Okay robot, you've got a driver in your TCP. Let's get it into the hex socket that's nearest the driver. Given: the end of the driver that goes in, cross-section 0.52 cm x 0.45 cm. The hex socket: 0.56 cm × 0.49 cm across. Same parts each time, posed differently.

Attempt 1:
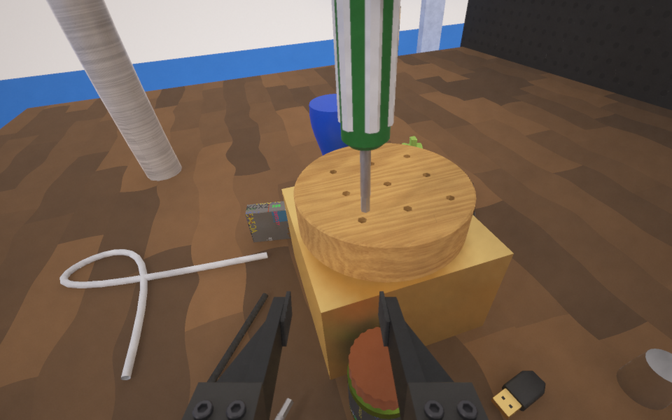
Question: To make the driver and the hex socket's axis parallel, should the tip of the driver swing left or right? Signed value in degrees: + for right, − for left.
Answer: -0.4
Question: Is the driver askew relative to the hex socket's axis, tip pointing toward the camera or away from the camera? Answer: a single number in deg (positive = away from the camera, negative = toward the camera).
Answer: -0.7
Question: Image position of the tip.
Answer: (365, 210)

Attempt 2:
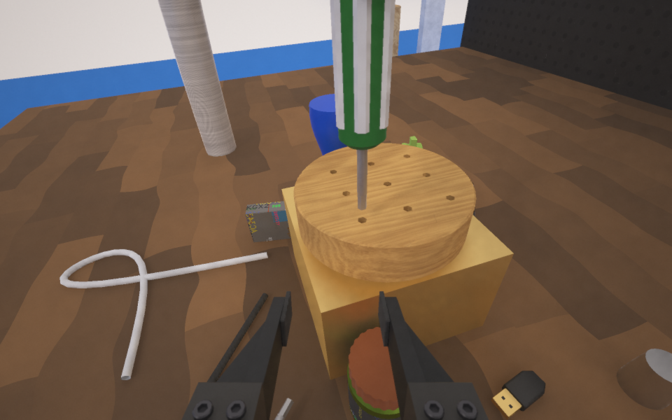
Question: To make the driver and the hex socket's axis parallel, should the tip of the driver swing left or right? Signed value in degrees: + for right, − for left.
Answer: 0.1
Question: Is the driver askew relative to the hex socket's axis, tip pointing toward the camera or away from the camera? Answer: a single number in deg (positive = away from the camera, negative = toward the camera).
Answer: 0.0
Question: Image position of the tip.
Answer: (362, 207)

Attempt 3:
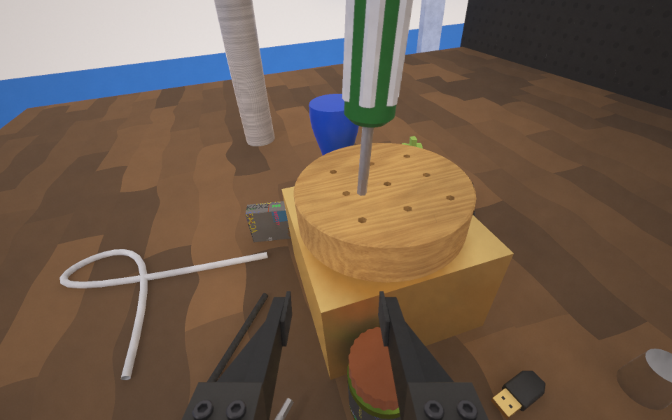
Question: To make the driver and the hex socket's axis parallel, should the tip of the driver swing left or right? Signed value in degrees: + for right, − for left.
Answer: 4.4
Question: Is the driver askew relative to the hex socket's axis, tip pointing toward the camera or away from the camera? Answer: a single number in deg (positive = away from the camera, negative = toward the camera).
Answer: -0.6
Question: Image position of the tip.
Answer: (361, 193)

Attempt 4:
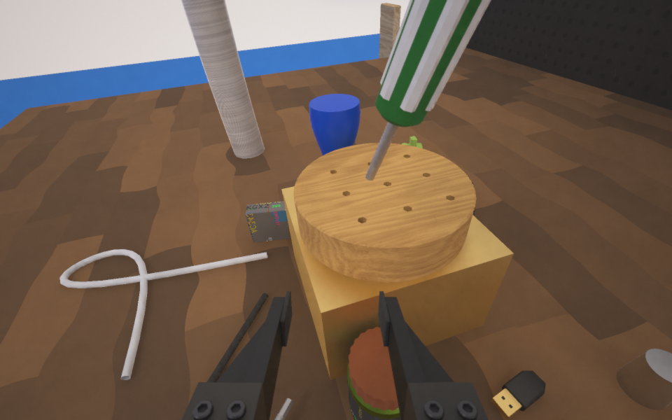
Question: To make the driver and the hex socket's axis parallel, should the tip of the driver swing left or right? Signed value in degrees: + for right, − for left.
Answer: 16.9
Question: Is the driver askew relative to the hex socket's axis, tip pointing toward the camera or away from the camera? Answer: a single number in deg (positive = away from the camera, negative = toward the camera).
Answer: 11.1
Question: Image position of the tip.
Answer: (369, 177)

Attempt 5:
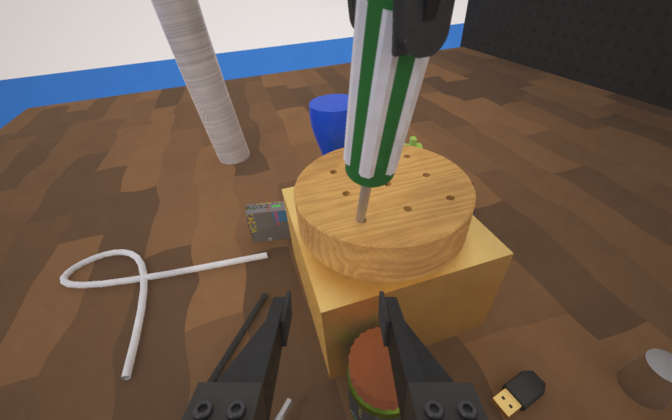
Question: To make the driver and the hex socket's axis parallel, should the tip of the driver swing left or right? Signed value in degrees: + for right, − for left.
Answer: 6.1
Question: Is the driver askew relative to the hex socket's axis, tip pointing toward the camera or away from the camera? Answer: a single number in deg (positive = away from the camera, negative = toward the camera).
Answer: 16.4
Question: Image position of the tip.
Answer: (360, 219)

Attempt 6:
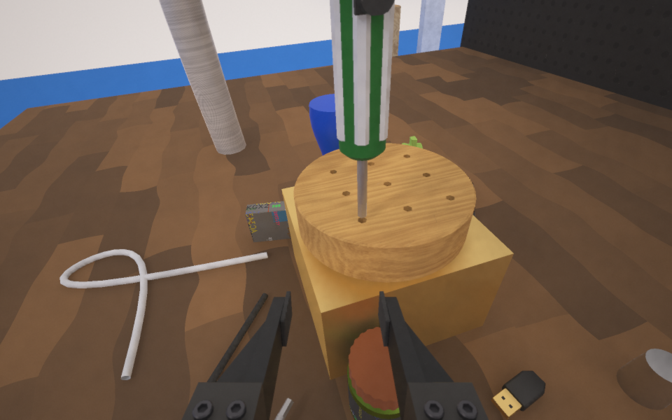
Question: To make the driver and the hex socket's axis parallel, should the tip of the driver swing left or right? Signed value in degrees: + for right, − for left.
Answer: 0.0
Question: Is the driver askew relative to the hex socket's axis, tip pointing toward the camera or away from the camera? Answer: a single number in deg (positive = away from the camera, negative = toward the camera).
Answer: 0.0
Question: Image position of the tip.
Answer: (362, 215)

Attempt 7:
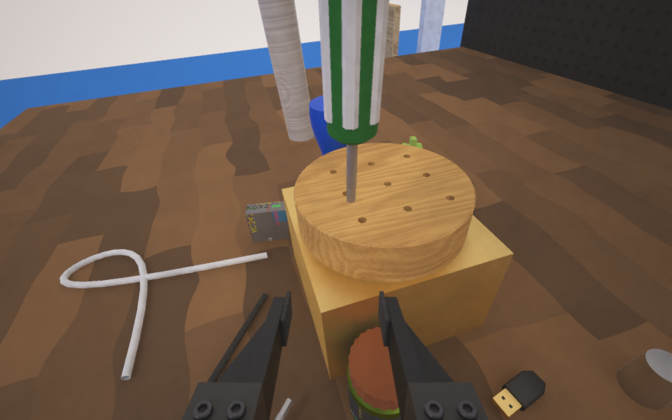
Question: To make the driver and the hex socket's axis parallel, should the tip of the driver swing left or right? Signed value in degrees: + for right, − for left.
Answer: 2.0
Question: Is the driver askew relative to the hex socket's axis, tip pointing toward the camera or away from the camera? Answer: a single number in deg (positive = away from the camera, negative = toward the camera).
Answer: 5.9
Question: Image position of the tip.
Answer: (351, 200)

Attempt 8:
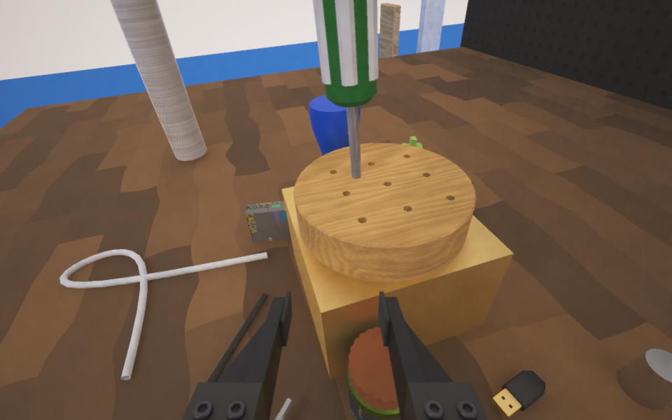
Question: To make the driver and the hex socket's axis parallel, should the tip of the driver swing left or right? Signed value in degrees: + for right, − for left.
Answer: -2.5
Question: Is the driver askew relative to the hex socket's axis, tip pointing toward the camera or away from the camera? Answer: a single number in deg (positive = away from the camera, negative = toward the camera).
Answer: 0.0
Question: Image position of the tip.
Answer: (356, 177)
